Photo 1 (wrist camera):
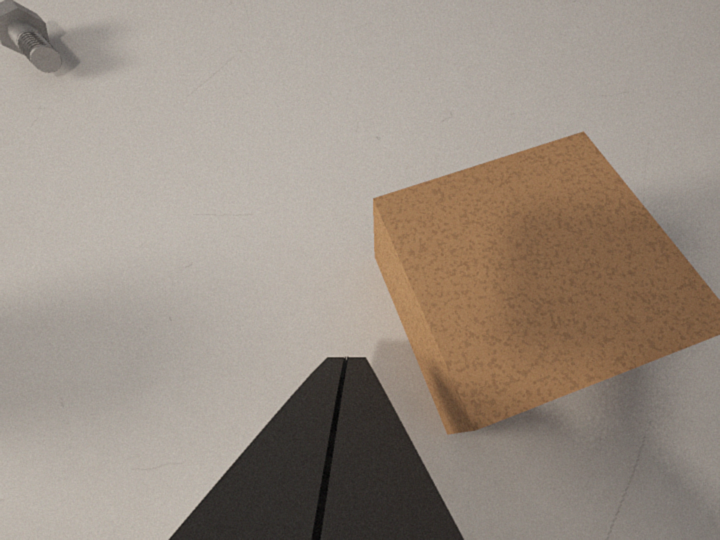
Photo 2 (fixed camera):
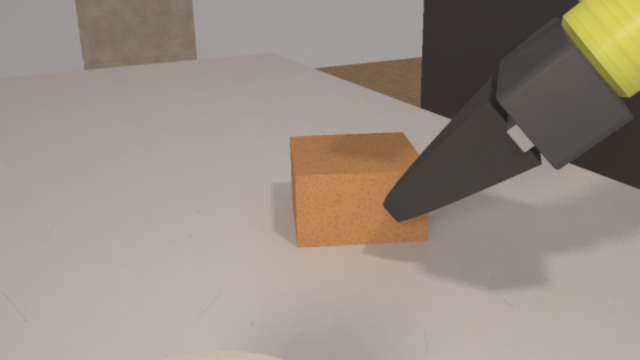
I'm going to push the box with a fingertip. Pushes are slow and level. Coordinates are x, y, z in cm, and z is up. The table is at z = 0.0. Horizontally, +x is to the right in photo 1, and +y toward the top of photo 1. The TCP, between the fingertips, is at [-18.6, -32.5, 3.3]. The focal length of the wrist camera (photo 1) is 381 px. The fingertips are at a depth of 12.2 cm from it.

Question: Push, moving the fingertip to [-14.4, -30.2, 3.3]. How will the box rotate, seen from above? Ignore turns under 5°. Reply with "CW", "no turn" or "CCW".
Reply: no turn
